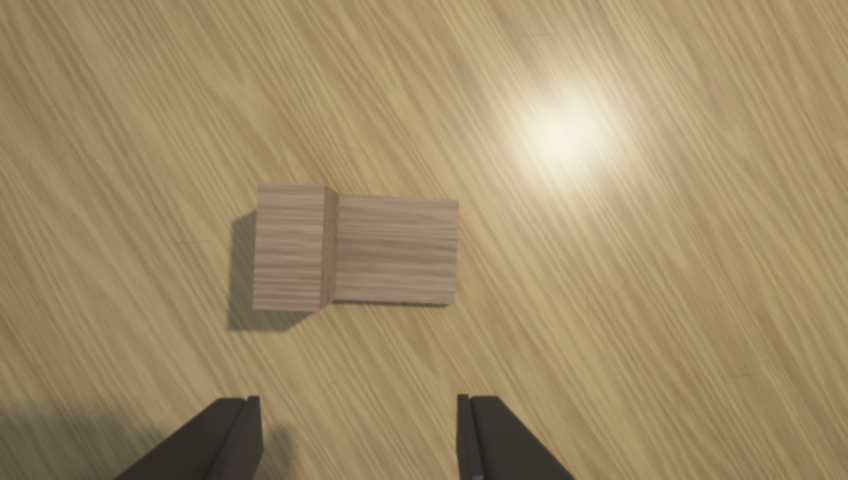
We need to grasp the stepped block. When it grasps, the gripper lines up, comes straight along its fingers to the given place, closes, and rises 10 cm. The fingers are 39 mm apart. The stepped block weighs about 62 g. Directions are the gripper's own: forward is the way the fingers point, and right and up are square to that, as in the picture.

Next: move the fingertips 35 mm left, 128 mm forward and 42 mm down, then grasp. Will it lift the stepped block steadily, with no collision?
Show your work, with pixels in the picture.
Open fingertips: (260, 341) and (350, 340)
Their height above the table: 28 mm
Way in: clear.
Between the pads: nothing. They close 11 mm to the side of it.
Answer: No

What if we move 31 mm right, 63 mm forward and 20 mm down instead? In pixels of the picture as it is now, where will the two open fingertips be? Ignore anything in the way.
(413, 366) and (535, 365)

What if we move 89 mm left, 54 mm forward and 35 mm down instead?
(19, 426) and (149, 424)

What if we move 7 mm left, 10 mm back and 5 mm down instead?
(211, 479) and (421, 476)

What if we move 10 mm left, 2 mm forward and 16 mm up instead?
(209, 345) and (407, 344)
